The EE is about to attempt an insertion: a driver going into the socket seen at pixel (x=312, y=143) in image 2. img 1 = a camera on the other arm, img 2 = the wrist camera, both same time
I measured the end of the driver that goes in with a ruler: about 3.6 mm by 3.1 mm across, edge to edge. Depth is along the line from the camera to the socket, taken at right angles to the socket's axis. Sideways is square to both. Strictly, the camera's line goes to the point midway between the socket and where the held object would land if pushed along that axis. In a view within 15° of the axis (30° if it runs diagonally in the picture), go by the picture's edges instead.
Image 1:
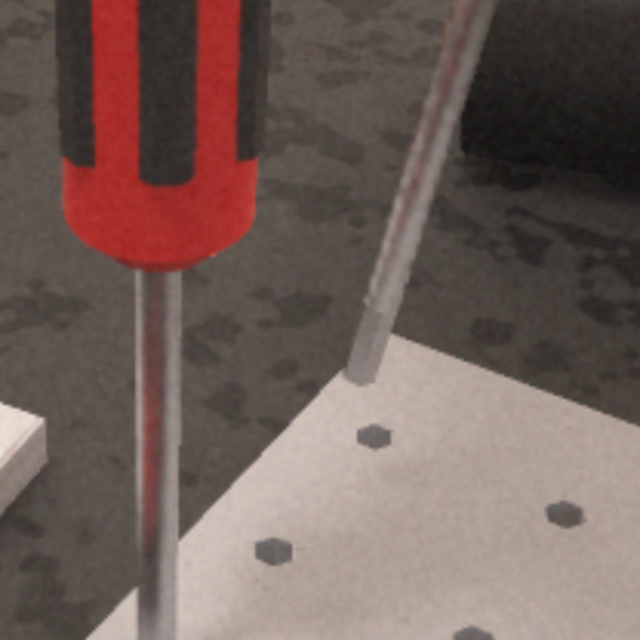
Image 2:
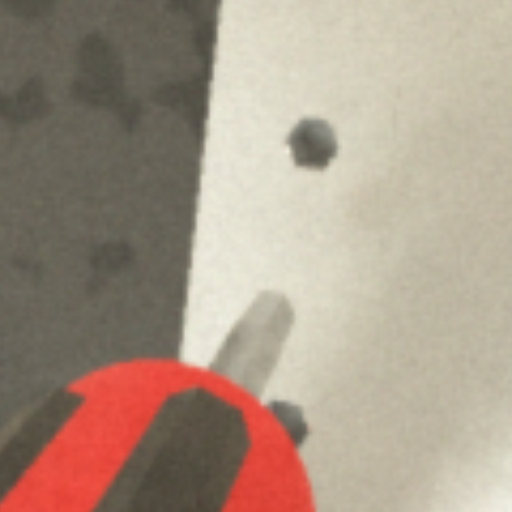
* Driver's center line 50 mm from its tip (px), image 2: [175, 491]
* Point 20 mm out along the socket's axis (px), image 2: [239, 164]
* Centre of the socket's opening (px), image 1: [374, 436]
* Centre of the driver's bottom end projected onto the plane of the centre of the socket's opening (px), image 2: [326, 283]
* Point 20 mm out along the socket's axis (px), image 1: [388, 283]
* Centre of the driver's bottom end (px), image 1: [358, 375]
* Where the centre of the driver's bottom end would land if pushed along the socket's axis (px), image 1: [348, 497]

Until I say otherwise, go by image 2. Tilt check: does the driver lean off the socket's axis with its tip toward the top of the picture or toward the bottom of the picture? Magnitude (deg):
Up, 5°

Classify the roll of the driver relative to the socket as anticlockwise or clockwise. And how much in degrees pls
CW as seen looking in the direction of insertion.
Anticlockwise, 2°
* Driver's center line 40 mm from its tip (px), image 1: [464, 36]

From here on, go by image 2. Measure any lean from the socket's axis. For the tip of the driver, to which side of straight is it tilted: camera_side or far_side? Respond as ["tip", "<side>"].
["tip", "far_side"]

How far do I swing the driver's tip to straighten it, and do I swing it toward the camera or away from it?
9°, toward the camera
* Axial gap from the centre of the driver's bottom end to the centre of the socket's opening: 15.8 mm
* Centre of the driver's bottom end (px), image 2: [271, 313]
